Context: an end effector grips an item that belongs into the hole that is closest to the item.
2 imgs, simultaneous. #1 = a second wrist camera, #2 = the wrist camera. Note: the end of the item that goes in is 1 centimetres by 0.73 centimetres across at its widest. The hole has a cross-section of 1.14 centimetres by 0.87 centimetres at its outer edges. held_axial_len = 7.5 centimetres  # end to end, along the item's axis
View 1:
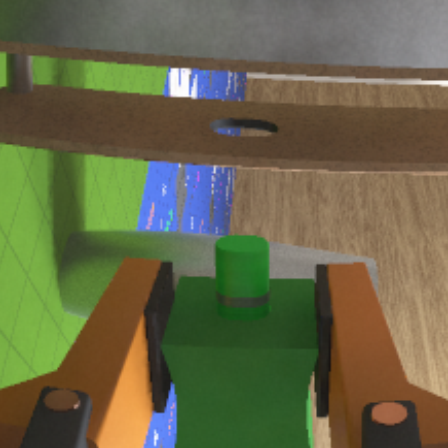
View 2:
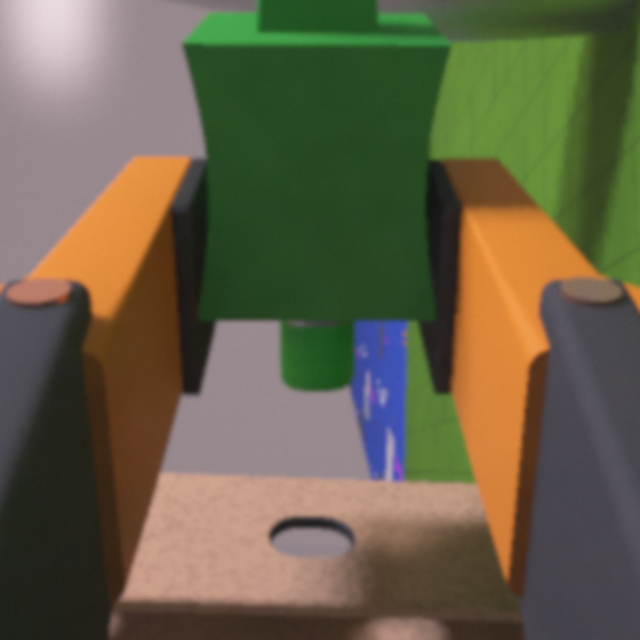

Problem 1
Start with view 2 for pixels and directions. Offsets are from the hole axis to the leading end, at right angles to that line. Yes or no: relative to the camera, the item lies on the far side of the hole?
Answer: Yes
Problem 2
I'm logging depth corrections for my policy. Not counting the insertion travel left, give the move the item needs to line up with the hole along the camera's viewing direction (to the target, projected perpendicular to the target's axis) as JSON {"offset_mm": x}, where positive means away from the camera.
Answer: {"offset_mm": -4.0}
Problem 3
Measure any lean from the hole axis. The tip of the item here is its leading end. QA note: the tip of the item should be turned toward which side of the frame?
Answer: Left
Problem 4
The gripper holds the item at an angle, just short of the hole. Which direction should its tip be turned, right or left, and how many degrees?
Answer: Left, 3 degrees
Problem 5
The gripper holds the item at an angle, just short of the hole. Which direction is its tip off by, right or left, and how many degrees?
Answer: Right, 3 degrees
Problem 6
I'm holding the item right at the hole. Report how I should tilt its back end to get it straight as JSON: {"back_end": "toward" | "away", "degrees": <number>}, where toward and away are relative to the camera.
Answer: {"back_end": "away", "degrees": 3}
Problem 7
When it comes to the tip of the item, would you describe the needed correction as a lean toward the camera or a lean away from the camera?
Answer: Toward
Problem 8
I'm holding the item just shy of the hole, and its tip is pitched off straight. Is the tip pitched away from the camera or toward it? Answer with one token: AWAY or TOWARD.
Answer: AWAY
